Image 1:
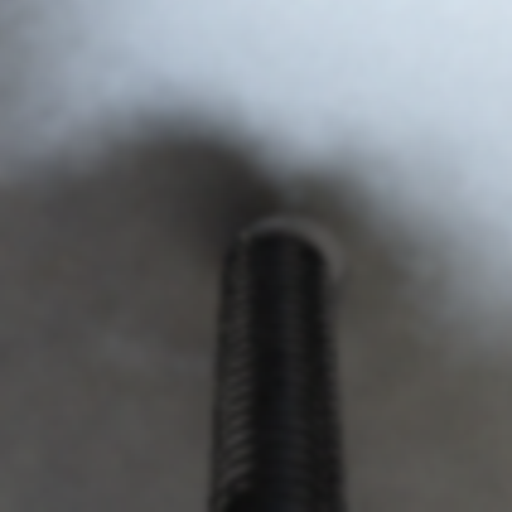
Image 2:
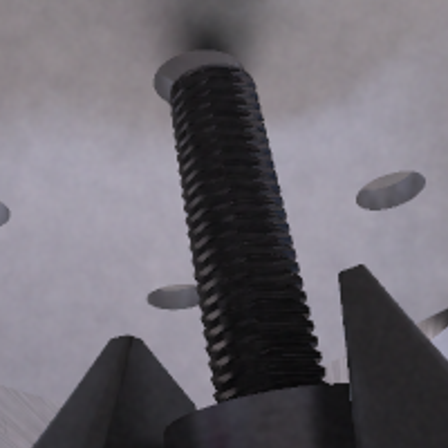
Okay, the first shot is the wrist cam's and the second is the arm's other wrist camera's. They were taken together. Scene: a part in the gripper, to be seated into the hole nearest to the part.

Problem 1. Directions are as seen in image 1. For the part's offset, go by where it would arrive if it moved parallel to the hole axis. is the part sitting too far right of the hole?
no
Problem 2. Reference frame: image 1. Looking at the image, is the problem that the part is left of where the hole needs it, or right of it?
It's left of it.
